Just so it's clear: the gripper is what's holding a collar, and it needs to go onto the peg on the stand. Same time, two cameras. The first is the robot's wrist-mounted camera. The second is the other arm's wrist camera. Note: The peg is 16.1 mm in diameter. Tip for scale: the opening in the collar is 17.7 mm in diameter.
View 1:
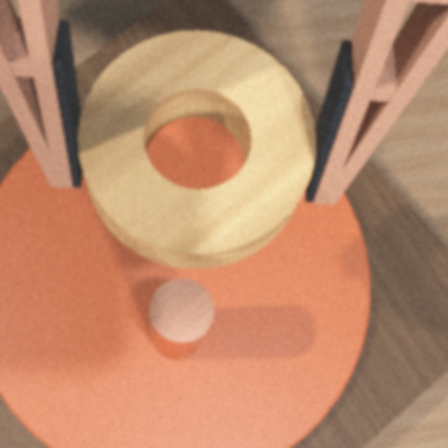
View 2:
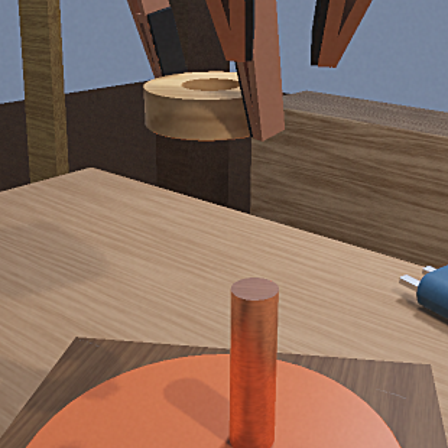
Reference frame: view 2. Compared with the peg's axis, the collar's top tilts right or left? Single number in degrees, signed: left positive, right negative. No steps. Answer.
1
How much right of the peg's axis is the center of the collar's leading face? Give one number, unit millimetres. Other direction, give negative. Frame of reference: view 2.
-14
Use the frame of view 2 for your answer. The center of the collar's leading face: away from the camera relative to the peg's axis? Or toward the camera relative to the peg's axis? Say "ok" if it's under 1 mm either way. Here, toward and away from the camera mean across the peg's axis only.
Toward
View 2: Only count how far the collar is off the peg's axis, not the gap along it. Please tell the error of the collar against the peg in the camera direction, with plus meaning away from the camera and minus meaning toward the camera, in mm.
-11 mm
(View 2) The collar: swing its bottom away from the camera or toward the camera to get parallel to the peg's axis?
Toward
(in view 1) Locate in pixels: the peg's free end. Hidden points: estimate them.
[182, 310]
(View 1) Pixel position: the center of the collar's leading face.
[195, 163]
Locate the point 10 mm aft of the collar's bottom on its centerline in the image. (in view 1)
[197, 141]
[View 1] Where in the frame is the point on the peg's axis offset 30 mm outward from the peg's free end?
[186, 290]
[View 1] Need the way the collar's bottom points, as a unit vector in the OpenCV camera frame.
[-0.05, 0.23, 0.97]
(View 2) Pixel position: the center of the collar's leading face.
[212, 121]
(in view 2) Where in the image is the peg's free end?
[254, 288]
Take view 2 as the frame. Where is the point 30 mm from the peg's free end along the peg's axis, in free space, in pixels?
[256, 203]
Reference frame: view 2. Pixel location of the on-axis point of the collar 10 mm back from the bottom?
[211, 88]
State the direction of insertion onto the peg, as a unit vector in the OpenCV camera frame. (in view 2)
[-0.03, 0.97, 0.24]
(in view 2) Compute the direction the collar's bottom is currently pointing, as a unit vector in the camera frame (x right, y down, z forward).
[-0.01, 0.96, 0.27]
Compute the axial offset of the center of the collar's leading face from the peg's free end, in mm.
60 mm
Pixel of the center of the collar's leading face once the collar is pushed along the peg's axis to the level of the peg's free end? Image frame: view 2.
[212, 305]
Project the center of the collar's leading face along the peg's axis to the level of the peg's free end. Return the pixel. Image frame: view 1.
[183, 240]
